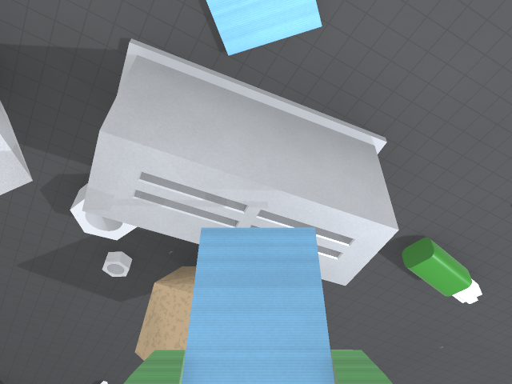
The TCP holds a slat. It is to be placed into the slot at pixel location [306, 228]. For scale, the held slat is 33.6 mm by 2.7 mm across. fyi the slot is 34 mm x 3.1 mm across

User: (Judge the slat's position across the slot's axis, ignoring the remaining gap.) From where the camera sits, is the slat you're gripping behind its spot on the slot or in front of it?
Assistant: In front

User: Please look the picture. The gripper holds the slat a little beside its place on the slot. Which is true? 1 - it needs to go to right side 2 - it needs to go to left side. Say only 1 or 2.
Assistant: 1

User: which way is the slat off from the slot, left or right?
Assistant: left

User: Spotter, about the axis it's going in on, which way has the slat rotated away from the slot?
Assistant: Counterclockwise

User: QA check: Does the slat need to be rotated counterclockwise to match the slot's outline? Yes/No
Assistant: No

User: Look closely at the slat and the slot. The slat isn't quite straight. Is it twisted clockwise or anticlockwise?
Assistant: anticlockwise
